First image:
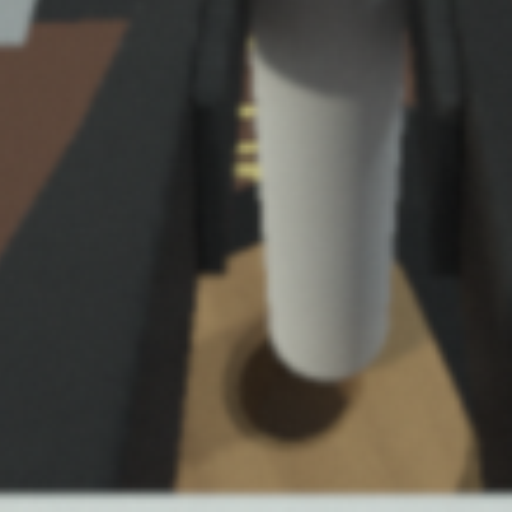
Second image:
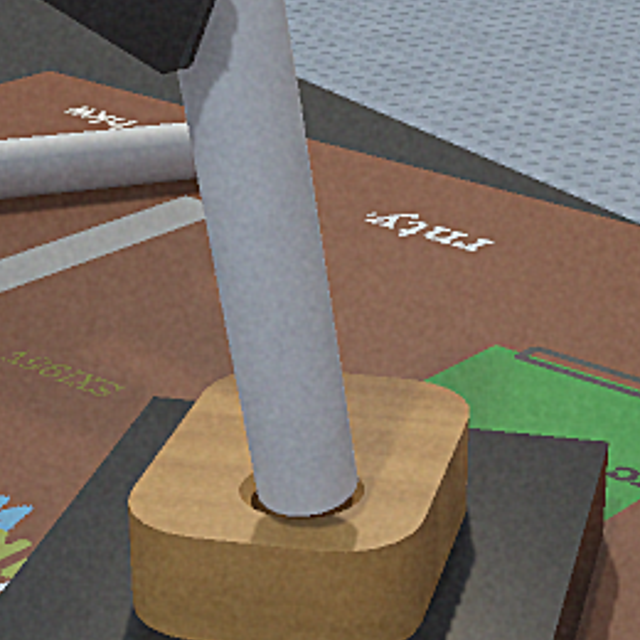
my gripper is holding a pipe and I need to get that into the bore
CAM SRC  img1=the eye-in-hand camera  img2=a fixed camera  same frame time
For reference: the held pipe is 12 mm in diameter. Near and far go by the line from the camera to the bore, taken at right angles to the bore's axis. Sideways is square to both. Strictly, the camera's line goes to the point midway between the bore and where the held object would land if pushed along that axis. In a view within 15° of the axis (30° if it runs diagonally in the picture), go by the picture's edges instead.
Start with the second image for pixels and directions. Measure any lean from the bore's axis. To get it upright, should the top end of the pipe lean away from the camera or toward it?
away
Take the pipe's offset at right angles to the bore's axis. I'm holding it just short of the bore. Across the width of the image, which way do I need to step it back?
To the left.
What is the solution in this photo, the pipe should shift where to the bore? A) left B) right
A
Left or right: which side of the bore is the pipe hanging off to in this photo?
right
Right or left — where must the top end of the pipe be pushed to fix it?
It must be pushed to the right.
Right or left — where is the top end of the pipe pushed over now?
It is pushed over to the left.
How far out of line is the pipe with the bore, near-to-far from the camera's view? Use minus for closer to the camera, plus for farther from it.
-6.2 mm
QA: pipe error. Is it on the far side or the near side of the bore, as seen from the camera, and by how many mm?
Near side, 6.2 mm
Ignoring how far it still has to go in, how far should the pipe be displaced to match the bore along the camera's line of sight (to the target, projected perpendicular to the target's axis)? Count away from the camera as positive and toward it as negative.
+6.2 mm
